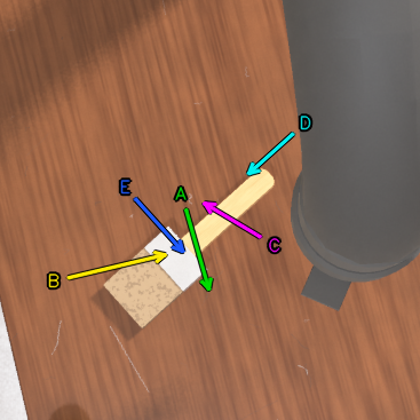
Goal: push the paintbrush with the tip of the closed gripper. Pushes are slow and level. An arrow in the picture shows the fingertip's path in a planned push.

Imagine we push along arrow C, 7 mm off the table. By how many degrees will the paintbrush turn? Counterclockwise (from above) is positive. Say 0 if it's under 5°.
24
